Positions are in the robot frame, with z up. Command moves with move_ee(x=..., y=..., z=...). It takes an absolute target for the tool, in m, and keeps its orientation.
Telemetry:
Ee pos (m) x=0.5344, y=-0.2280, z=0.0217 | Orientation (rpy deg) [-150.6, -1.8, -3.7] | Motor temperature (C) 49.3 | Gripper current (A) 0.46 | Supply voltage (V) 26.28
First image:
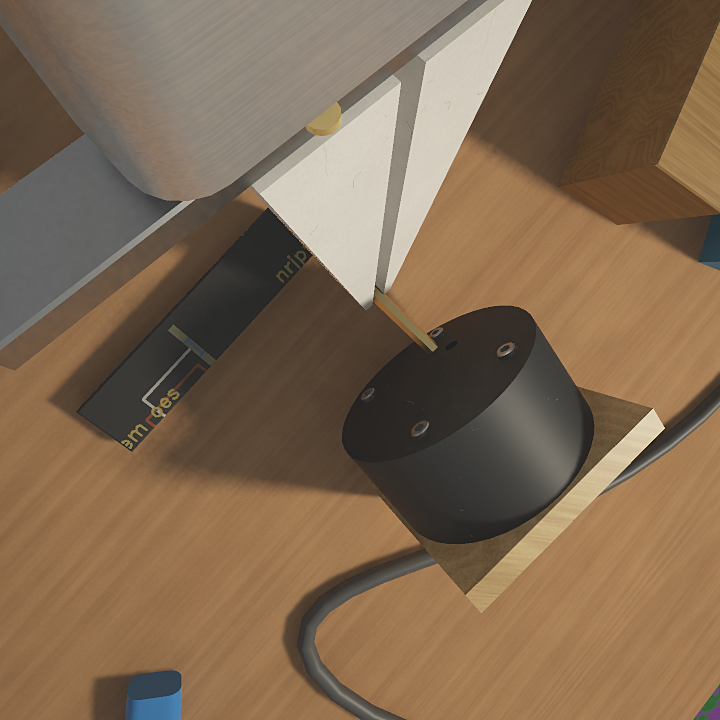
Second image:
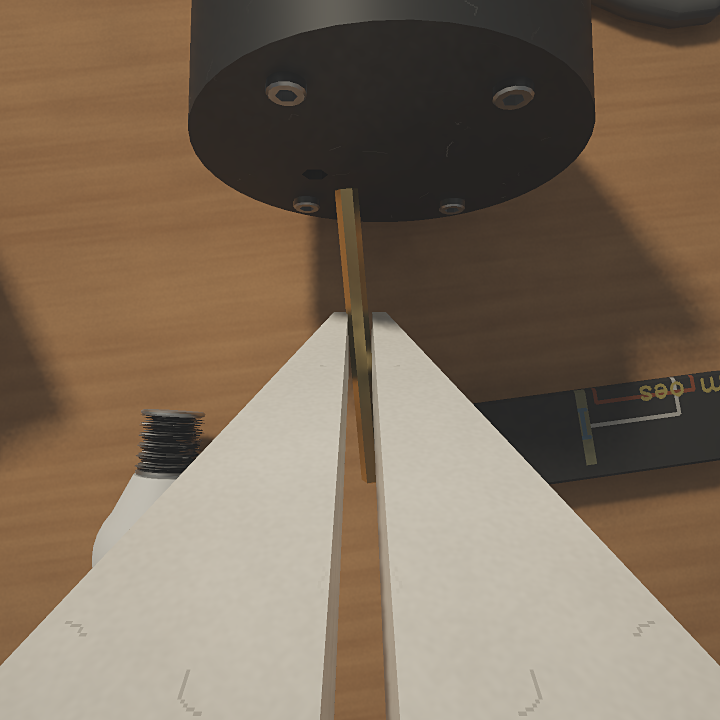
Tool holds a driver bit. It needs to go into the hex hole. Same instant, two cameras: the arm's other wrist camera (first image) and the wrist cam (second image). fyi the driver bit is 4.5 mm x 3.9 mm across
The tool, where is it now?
x=0.5344, y=-0.2280, z=0.0217
